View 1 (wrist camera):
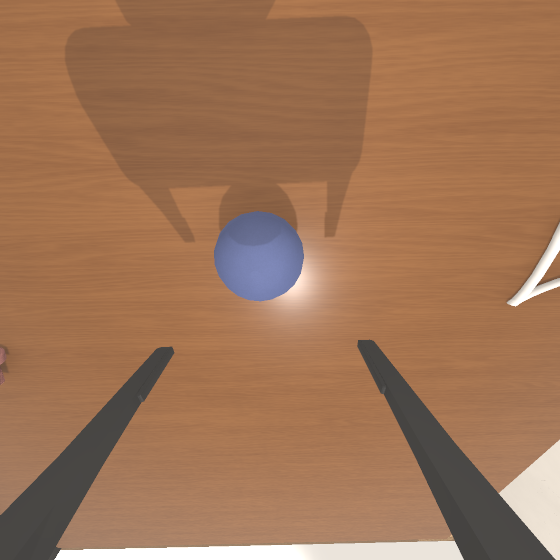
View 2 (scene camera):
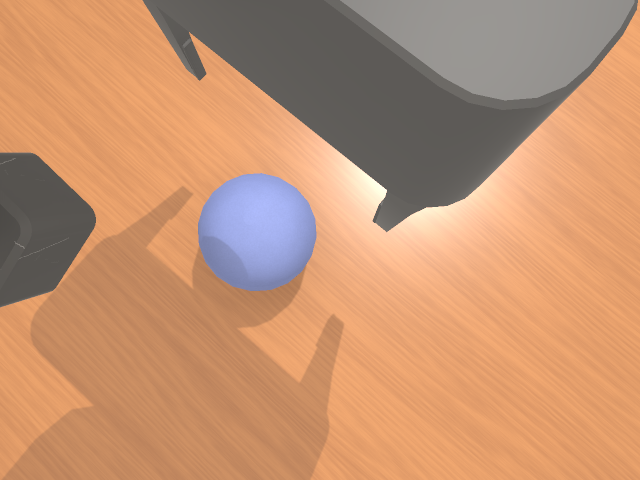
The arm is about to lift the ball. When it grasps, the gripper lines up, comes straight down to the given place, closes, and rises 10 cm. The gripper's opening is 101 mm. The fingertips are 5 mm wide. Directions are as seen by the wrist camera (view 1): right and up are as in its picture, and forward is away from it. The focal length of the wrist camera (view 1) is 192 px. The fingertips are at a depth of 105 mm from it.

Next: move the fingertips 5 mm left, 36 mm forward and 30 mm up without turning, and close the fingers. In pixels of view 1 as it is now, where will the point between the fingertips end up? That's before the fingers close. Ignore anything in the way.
(262, 288)

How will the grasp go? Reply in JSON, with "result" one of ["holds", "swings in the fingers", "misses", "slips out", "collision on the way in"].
{"result": "slips out"}

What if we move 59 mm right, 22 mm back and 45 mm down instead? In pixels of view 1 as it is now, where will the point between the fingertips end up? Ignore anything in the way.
(397, 466)

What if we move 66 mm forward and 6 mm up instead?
(270, 313)
